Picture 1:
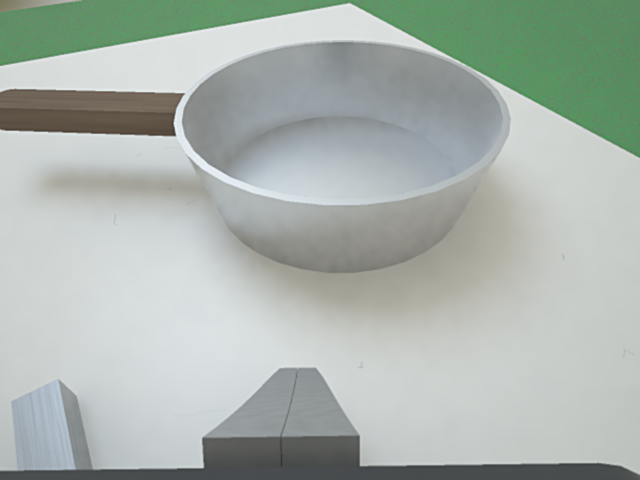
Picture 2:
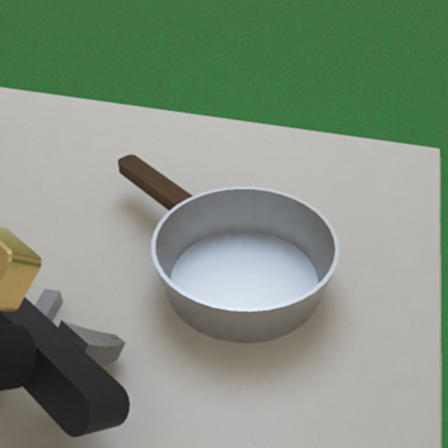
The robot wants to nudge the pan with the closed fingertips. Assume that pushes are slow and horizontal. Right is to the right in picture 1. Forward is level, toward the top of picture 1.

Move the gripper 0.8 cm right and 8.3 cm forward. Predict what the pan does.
It slides along with almost no turn.

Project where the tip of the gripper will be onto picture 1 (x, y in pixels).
[321, 222]

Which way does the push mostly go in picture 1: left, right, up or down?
up

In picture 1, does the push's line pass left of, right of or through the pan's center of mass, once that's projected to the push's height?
Through it
